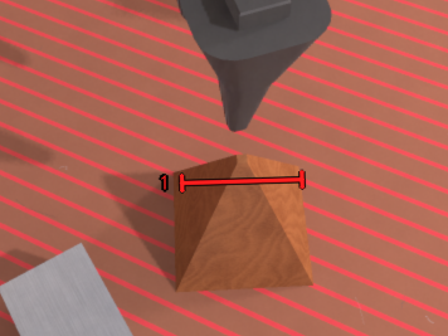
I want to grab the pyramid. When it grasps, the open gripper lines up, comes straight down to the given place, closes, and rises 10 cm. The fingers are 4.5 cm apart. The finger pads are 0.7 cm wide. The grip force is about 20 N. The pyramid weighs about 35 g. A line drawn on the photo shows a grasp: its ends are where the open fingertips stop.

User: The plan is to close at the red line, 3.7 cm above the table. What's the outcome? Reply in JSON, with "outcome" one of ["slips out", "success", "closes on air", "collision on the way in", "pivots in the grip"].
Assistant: {"outcome": "success"}
